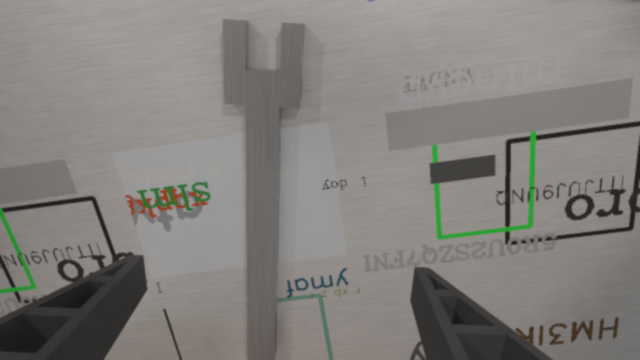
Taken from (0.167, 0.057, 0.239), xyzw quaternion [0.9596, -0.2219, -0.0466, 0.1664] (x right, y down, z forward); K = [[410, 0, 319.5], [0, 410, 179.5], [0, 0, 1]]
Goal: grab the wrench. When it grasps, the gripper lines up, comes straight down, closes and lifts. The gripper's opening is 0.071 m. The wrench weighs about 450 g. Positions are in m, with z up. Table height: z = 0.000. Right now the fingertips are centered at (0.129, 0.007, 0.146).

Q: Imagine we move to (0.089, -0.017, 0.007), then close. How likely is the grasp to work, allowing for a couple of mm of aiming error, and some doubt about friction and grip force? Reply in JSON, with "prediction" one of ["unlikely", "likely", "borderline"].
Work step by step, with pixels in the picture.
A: Open fingertips: (207, 203) and (322, 208)
Their height above the table: 0.007 m
Way in: clear.
The fingers overlap it by 0.004 m from their tips.
Width at the pads: 0.019 m
Once gripped, the pads press on it head-on.
Weight: about 450 g
Center of mass: (263, 202), 0.002 m horizontally from the middle of where it's gripped
The pads can hold that.
Answer: {"prediction": "likely"}

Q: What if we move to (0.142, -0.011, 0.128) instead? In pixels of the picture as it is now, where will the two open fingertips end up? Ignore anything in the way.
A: (237, 270) and (462, 280)

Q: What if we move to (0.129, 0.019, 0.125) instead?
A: (151, 203) and (383, 213)
